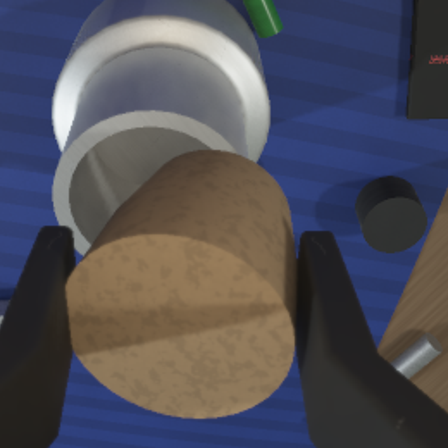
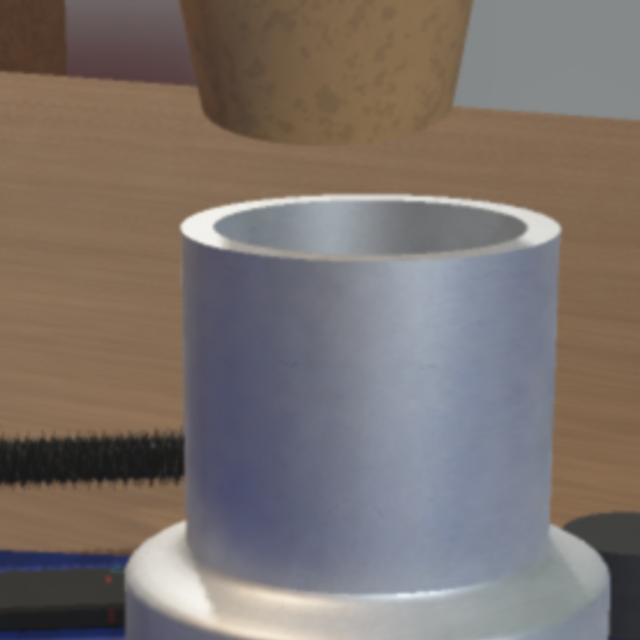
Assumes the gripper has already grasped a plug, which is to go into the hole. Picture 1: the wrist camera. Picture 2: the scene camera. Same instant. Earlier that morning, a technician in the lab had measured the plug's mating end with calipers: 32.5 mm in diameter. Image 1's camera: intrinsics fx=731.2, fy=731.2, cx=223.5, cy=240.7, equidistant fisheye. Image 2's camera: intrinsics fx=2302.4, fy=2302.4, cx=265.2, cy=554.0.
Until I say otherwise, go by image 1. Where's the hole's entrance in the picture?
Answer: (152, 202)
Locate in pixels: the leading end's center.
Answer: (215, 217)
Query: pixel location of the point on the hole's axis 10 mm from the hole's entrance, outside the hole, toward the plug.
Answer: (149, 231)
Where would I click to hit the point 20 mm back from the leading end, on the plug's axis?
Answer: (193, 282)
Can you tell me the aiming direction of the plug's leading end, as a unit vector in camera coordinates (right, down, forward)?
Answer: [0.17, -0.54, 0.82]
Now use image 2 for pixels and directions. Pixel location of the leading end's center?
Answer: (327, 102)
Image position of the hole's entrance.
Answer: (370, 225)
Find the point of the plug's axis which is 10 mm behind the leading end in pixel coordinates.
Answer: (326, 11)
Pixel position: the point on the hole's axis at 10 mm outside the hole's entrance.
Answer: (371, 128)
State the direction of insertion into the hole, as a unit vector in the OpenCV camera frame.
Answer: [0.00, 0.95, 0.31]
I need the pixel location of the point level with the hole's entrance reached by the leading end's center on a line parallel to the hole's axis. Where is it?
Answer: (326, 206)
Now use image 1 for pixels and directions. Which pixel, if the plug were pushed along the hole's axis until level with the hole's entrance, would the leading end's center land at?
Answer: (214, 185)
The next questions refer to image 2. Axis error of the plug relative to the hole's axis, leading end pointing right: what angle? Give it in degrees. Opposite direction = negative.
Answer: 0.5
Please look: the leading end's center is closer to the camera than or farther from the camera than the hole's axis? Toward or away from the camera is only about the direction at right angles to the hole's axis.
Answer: Farther
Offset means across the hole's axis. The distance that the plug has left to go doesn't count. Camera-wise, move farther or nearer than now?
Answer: Nearer
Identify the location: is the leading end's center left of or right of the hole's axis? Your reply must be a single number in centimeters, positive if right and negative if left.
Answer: -0.5
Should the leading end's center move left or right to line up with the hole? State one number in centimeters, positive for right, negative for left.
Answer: 0.5
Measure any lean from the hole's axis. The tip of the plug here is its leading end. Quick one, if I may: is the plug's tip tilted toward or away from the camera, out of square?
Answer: Away
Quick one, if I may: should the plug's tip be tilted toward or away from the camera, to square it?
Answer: Toward
